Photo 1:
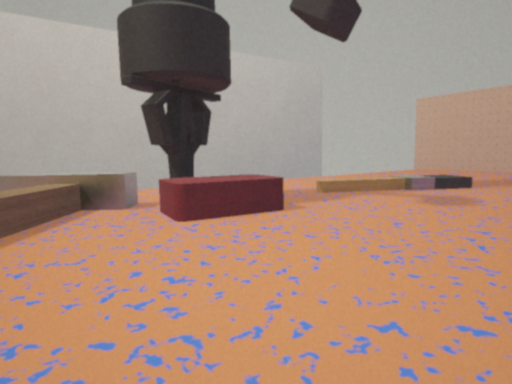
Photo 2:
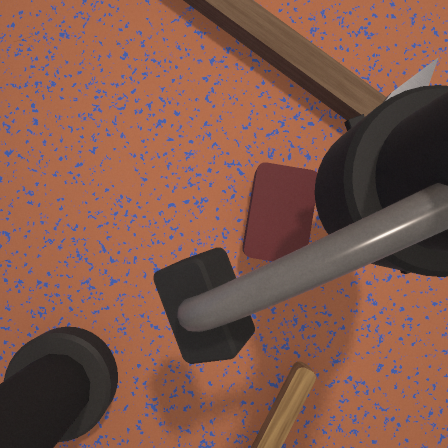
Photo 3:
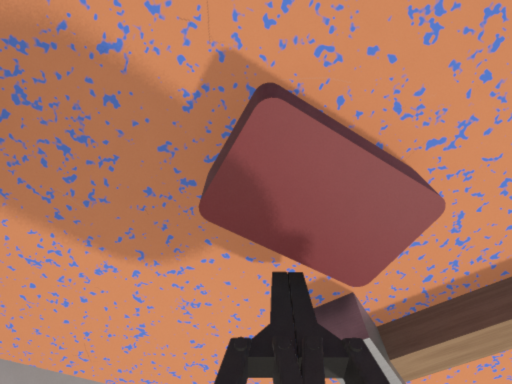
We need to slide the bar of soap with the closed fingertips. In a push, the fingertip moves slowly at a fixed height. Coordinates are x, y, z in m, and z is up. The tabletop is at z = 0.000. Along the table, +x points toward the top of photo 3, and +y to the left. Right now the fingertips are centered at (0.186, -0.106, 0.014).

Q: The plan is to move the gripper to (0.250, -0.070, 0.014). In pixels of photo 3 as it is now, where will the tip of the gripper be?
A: (198, 156)

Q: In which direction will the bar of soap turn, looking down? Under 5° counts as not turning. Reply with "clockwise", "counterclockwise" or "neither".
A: clockwise
